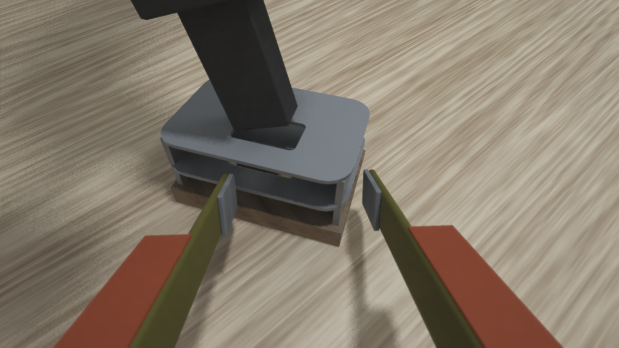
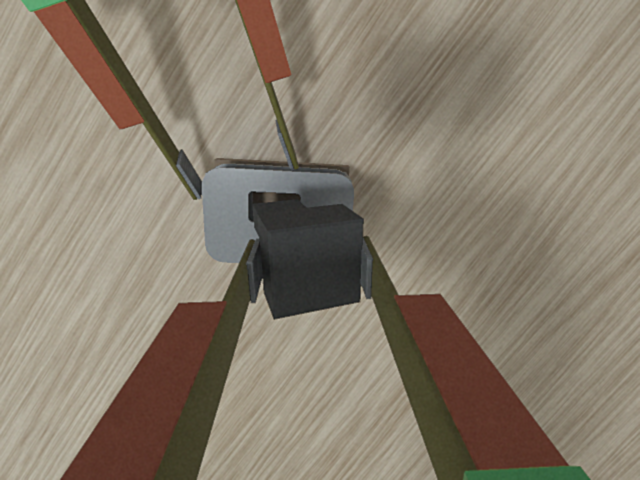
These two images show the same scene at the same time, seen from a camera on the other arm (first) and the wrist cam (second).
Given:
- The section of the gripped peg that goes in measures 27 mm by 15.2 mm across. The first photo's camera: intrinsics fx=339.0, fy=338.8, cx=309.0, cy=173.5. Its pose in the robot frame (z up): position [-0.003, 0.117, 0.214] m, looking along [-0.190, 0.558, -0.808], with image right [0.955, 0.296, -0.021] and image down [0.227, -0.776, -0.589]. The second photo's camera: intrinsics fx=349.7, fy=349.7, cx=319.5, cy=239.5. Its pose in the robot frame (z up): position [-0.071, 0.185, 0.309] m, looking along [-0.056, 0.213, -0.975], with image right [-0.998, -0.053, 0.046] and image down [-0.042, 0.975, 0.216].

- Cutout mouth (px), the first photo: (268, 130)
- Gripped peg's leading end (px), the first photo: (266, 119)
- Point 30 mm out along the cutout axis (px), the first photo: (263, 70)
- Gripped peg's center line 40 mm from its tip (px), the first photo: (230, 30)
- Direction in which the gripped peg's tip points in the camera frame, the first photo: [0.26, 0.73, 0.63]
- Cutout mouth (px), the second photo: (274, 208)
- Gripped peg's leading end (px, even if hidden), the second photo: (276, 213)
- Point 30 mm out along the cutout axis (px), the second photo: (269, 222)
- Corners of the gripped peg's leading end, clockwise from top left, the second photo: (253, 204), (296, 200), (297, 221), (255, 226)
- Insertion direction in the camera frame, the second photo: [-0.04, -0.34, 0.94]
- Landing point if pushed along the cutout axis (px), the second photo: (276, 211)
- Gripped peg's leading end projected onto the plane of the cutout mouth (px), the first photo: (267, 126)

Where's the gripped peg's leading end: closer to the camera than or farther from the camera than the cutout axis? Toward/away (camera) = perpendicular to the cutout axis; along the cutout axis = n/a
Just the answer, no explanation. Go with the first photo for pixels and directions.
Farther

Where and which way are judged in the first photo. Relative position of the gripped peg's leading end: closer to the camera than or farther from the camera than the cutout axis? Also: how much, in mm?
Farther, 3 mm

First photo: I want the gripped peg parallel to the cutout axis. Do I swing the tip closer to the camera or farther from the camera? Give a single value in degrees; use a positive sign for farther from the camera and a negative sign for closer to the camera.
8

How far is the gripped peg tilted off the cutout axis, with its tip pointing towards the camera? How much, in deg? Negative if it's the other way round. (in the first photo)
8

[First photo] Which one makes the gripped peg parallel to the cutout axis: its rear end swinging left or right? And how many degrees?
Right, 15 deg

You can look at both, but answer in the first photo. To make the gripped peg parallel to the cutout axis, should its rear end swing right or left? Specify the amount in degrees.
Right, 15 deg

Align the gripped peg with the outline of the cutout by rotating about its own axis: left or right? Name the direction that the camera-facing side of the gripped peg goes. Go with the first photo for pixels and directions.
Left

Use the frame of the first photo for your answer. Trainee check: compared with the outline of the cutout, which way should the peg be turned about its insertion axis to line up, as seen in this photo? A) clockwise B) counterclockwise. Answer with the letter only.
A

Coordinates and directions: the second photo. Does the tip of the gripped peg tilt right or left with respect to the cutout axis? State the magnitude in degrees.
Left, 17 deg

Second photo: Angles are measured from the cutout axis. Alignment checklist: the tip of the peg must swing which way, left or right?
right

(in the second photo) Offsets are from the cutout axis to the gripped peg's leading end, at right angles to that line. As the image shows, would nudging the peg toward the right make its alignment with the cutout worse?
Yes

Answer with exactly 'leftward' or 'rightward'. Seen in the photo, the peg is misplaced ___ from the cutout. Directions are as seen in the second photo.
rightward
